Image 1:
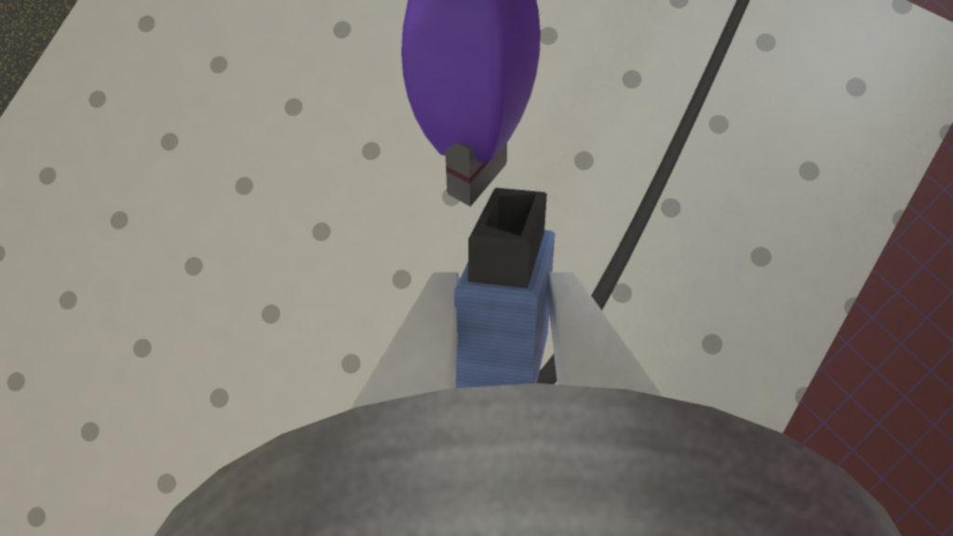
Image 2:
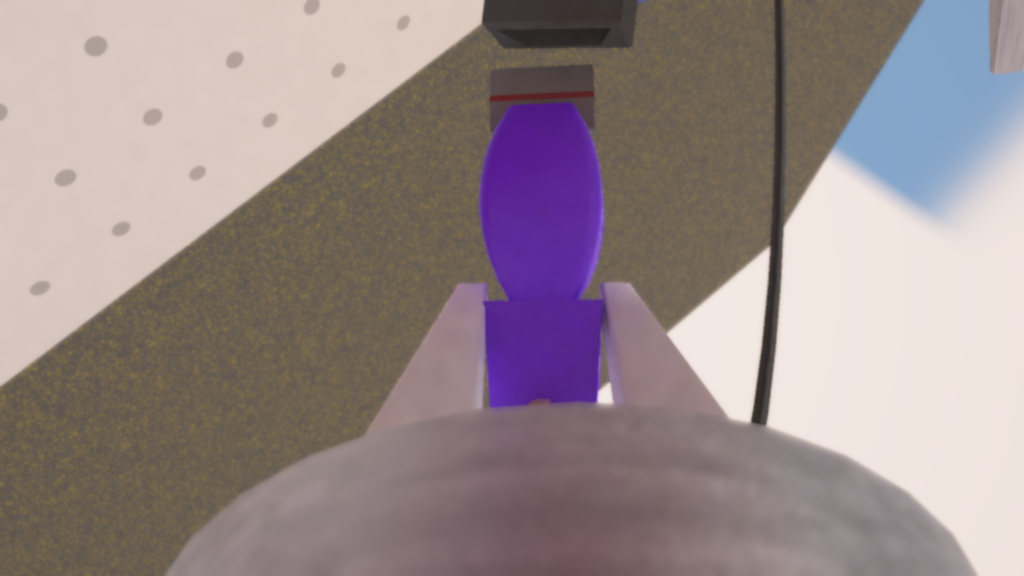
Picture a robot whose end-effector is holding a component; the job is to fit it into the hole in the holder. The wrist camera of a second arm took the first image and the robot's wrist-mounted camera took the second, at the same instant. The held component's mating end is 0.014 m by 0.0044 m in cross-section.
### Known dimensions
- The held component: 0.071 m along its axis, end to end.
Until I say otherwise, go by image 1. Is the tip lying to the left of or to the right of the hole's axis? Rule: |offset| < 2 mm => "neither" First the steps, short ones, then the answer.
Tip at x=475, y=182, hole at x=510, y=211
Gap along the axis ≈ 2.5 mm
Pushed straight in, it lands at x=475, y=199
Its miss has a component of 35.8 px to the left
Scale that way ≈ 7.09 px/mm
Offset = 35.8 / 7.09 = 5.0 mm
So: Left
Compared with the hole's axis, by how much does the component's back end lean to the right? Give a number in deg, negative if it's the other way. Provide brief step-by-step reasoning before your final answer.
Tip at x=475, y=182
20 mm back along its center line: x=473, y=41
If it were straight, that would be at x=477, y=36
The difference has a component of 3.7 px to the left
At about 7.83 px/mm, that's 3.7 / 7.83 = 0.5 mm
Its back end leans asin(0.5 / 20) = 1° that way, so its tip points to the right
So: -1
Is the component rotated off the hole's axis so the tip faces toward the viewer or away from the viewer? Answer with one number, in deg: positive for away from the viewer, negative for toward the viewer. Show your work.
If it were straight, the component would be seen about 69° from end-on
It's seen about 62° from end-on
Its back end leans 69 - 62 = 7° toward the viewer, so its tip points away from the viewer
So: +7
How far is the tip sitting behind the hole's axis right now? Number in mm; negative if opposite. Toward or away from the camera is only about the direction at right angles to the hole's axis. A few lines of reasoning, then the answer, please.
Image 1: tip at x=475, y=182, hole at x=510, y=211
Image 2: tip at x=543, y=72, hole at x=557, y=37
Let g be the gap along the axis, d the offset away from image 1's camera, and s the offset to the right in image 1
s ≈ -5.1 mm
In image 1 it looks 4.0 mm out along the axis: 0.92 g + 0.39 d + 0.01 s = 4.0
In image 2 it looks -1.4 mm across the axis (right is positive): -0.88 d - 0.47 s = -1.4
Solving: g = 2.6 mm, d = 4.3 mm
So: +4.3
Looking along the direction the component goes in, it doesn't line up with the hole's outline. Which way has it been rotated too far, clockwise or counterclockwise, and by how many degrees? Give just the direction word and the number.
clockwise 11
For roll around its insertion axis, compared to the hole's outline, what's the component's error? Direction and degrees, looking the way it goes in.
Clockwise 11°
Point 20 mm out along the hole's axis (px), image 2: x=539, y=190
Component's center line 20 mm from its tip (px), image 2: x=544, y=216
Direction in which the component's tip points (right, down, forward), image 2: [0.00, -1.00, 0.10]
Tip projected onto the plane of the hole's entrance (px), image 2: x=545, y=54
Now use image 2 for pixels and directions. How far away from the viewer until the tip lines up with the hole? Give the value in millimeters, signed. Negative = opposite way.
-6.5
